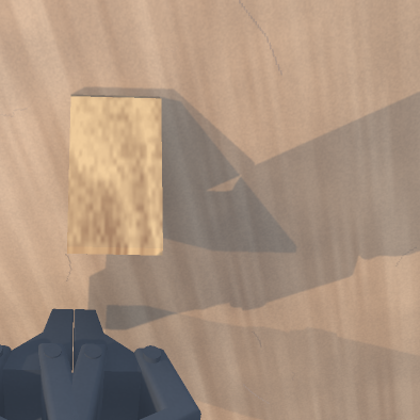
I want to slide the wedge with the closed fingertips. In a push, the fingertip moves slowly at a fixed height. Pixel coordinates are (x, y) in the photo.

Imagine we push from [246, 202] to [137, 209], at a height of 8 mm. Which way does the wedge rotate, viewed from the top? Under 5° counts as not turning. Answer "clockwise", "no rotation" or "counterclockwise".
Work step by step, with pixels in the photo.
In the photo, it goes mostly left.
The center of mass is at [113, 183].
The push's line passes below the center of mass.
Pushing left, below the center of mass, turns it clockwise.
Answer: clockwise
